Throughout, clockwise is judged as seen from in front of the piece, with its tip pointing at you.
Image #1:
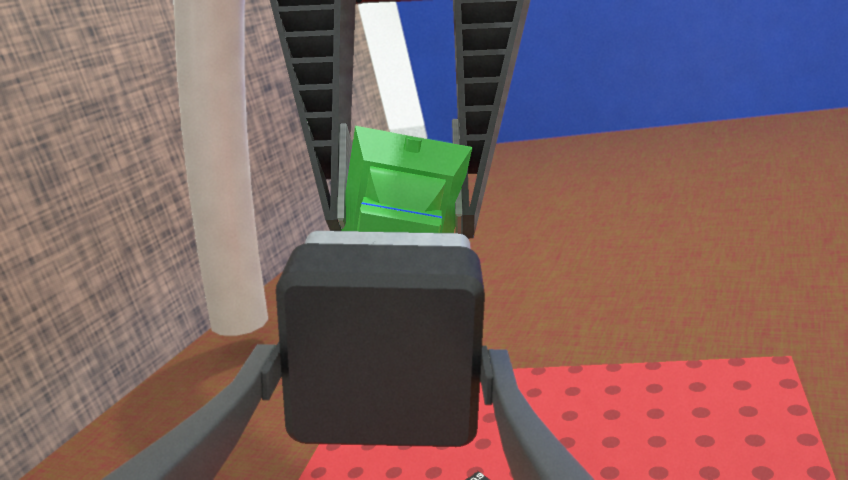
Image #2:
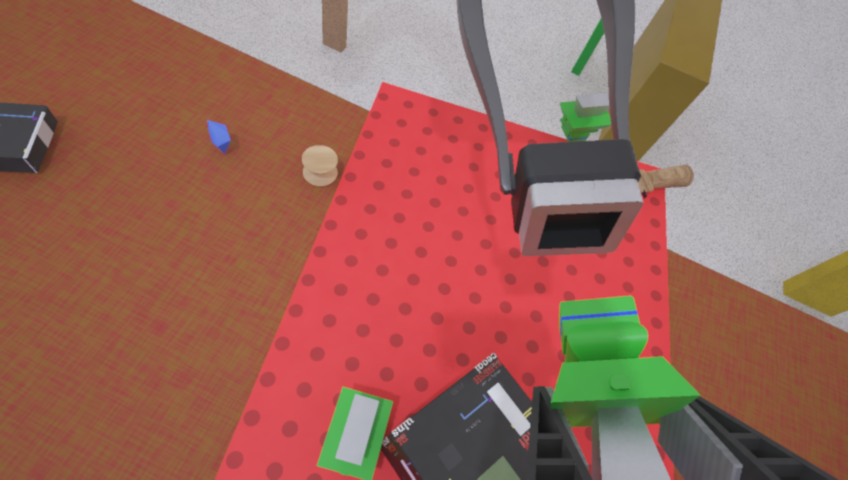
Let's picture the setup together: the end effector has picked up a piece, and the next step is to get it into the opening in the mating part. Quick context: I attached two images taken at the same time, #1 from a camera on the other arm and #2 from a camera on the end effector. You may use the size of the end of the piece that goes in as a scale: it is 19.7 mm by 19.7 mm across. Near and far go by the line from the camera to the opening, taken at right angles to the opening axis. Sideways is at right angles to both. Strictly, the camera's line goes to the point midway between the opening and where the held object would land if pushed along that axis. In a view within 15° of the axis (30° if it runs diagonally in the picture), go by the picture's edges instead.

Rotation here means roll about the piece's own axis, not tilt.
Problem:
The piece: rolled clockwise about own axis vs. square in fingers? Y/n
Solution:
yes

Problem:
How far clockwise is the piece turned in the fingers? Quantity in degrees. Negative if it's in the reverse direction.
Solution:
+13
